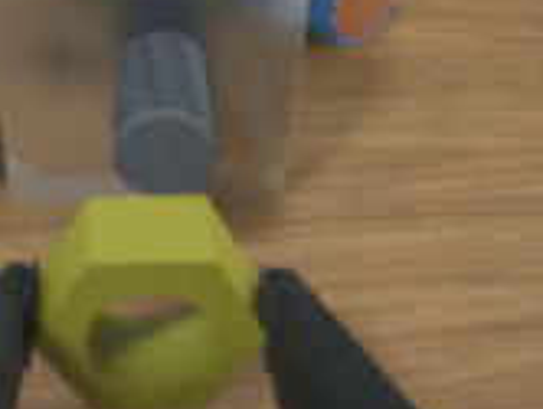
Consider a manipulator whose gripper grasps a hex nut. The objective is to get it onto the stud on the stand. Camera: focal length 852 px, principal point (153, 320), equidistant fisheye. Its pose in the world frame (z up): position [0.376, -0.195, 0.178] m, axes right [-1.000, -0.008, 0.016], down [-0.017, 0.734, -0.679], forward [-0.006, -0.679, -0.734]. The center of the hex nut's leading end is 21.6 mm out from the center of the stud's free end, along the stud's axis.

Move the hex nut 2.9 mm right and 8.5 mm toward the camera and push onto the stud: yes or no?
No. Swing the hex nut's back end 3° left and 5° away from the camera, pivoting on its leading end. Then make that move, and guide it straight on.
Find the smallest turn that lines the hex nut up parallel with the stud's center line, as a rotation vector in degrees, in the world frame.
[-5, 0, -3]
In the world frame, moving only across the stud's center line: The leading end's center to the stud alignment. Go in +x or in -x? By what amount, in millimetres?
-x, 2.8 mm
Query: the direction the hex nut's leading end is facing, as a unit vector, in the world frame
[0.06, -0.99, -0.09]
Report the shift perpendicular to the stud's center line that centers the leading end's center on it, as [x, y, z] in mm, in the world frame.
[-2.8, 0.0, 8.5]
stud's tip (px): (163, 158)
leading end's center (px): (146, 274)
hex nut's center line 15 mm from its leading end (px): (150, 335)
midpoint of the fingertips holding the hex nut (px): (149, 292)
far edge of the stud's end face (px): (163, 196)
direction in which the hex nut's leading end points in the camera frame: [-0.05, -0.67, 0.74]
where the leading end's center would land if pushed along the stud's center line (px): (147, 194)
